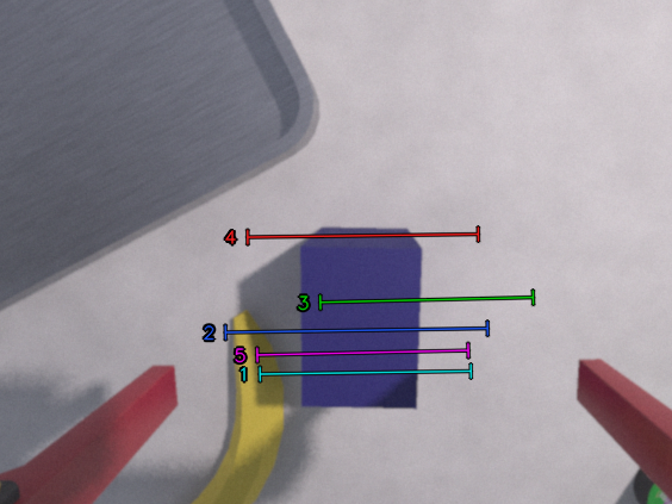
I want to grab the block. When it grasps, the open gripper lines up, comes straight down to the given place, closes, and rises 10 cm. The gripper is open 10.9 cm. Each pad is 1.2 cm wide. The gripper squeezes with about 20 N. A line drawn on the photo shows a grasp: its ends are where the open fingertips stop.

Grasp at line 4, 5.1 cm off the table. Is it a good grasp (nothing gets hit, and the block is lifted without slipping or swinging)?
Yes.
